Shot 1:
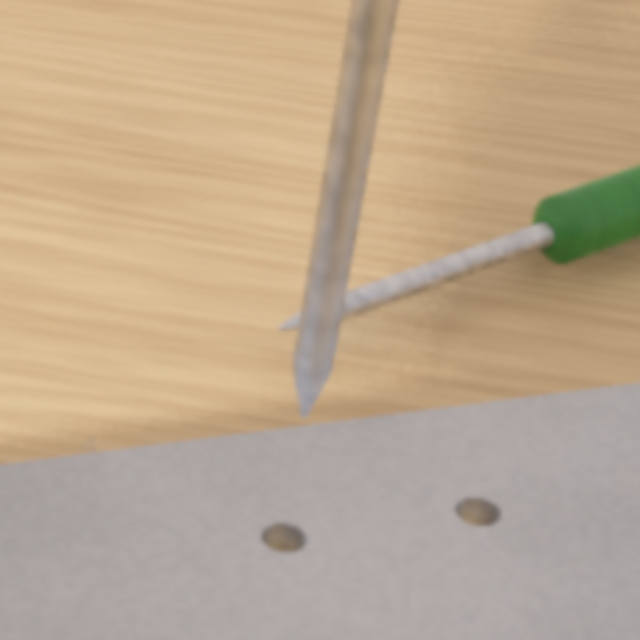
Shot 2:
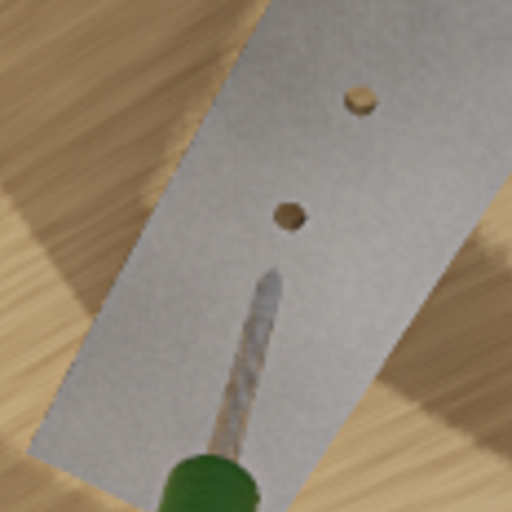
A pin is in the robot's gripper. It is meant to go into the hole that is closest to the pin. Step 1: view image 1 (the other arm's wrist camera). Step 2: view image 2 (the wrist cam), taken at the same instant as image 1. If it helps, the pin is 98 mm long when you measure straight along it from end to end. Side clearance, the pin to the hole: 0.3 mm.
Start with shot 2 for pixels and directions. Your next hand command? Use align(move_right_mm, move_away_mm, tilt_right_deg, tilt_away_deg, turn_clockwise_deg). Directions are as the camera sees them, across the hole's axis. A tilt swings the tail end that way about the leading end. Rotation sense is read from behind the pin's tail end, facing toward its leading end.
align(0.0, -0.1, 0, 0, 0)
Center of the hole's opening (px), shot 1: (284,538)
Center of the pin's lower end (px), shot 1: (303,416)
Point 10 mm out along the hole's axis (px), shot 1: (302,429)
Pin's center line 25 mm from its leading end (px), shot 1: (360,85)
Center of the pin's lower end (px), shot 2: (275,267)
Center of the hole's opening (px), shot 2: (290,216)
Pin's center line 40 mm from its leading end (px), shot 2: (209,505)
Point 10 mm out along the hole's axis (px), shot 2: (276,261)
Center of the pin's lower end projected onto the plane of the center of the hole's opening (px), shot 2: (290,217)
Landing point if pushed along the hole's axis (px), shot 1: (283,538)
